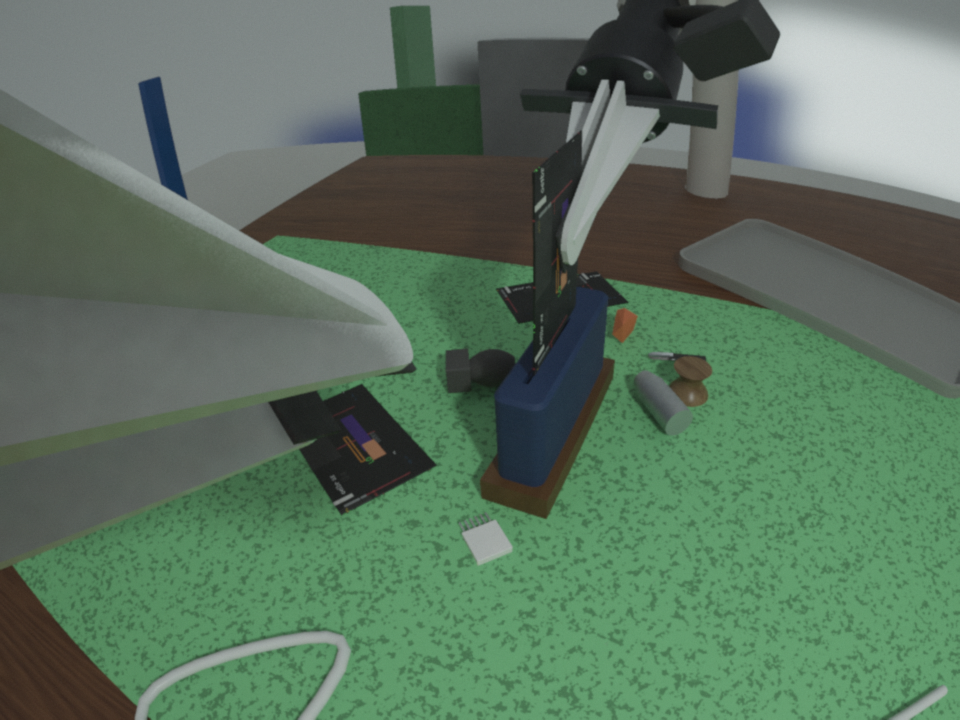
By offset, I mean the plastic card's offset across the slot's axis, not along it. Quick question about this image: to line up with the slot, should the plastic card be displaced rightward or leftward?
It should be displaced leftward.
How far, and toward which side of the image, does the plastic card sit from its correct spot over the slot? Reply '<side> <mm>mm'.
right 3mm
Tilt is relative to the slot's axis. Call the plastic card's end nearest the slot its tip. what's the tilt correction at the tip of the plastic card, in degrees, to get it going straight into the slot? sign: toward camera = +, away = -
+4.6°
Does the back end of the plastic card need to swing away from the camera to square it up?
Yes
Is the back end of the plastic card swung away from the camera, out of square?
No
